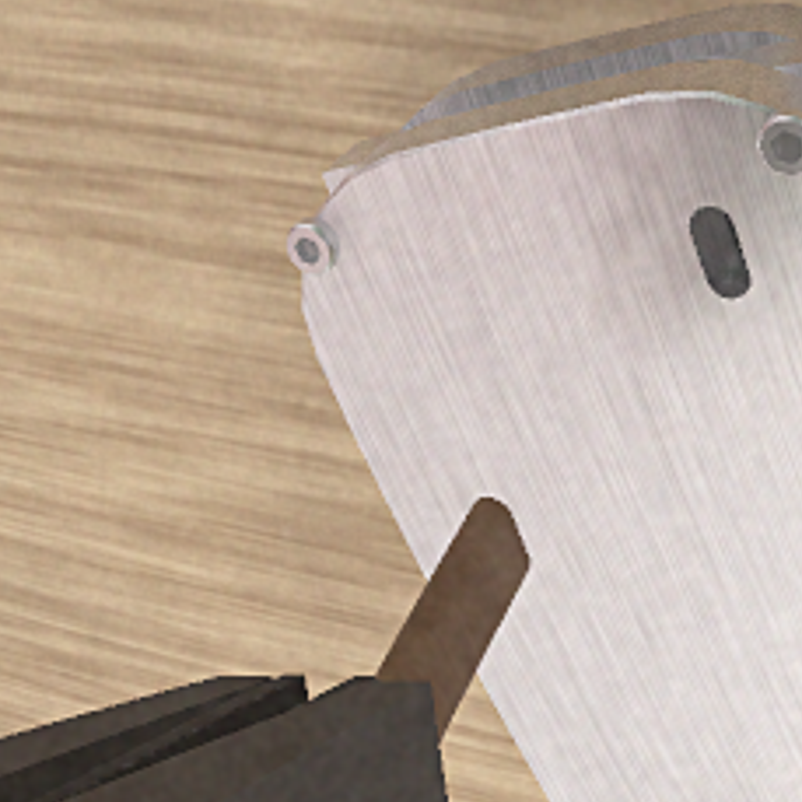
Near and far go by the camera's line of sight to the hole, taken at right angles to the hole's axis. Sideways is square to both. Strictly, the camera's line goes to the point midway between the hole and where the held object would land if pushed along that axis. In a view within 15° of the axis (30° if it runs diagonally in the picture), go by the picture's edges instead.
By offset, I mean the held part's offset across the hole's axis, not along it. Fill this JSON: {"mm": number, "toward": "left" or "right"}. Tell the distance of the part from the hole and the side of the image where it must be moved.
{"mm": 2.4, "toward": "right"}
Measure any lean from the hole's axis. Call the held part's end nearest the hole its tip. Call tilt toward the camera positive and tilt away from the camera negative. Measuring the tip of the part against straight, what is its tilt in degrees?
+5°
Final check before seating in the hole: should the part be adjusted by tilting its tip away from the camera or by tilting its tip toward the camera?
It should be adjusted by tilting its tip 5° away from the camera.
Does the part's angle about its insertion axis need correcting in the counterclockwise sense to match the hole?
Yes.
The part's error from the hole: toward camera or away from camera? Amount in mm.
Away from camera, 19.7 mm.
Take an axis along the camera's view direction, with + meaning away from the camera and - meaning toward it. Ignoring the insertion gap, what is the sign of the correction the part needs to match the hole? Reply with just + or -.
-
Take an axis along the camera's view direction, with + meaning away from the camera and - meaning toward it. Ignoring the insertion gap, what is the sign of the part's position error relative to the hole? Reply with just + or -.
+
